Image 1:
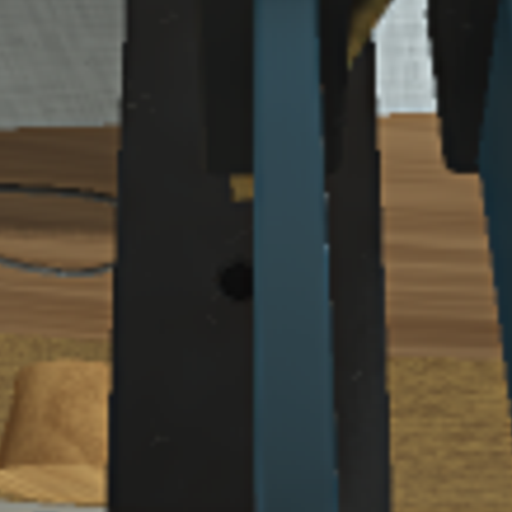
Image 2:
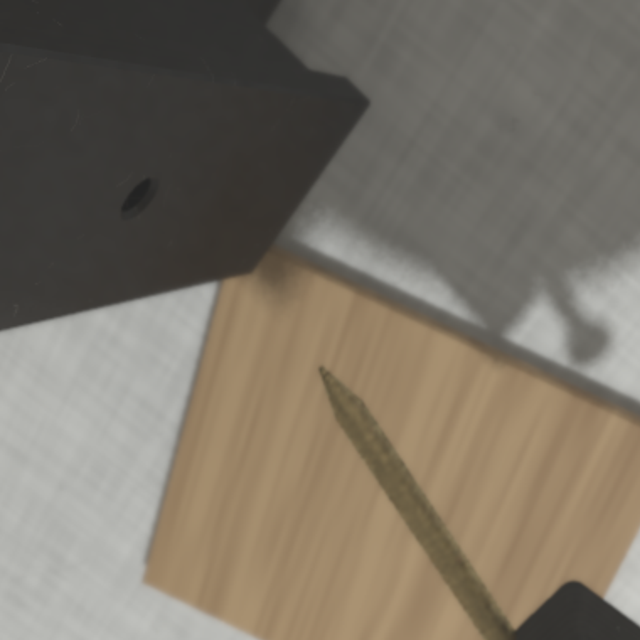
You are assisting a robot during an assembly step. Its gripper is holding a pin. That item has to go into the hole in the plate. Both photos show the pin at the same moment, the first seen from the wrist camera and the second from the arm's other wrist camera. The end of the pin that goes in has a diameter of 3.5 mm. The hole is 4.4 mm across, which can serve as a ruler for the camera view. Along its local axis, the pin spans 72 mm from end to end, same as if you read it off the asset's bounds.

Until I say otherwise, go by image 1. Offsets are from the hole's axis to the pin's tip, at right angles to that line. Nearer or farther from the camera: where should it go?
farther
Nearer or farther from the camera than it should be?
nearer
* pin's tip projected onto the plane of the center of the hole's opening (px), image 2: [138, 196]
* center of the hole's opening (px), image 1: [239, 279]
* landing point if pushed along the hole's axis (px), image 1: [236, 285]
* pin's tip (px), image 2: [319, 366]
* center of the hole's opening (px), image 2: [139, 198]
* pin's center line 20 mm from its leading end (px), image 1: [290, 116]
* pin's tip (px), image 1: [235, 200]
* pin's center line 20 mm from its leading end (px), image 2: [427, 527]
